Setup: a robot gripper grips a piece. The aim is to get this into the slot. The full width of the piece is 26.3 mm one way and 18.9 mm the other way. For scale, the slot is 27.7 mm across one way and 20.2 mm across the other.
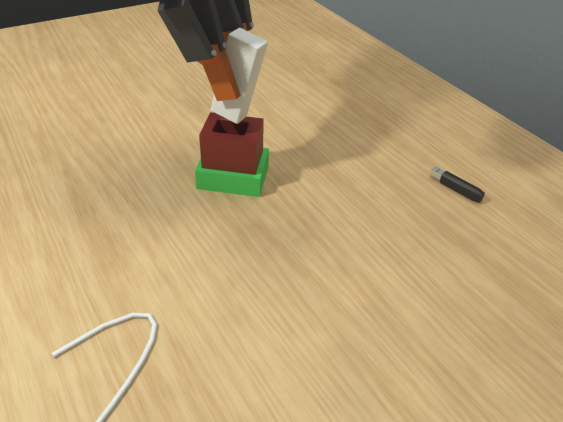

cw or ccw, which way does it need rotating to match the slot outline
ccw
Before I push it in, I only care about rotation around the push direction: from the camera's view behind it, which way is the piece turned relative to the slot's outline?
Clockwise
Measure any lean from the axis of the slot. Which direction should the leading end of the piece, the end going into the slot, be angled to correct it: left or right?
right
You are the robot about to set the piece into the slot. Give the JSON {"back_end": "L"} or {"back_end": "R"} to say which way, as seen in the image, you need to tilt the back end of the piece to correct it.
{"back_end": "L"}
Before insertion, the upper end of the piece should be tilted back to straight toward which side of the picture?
Left
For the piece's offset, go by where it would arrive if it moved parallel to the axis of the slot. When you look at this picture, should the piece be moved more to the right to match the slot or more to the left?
right
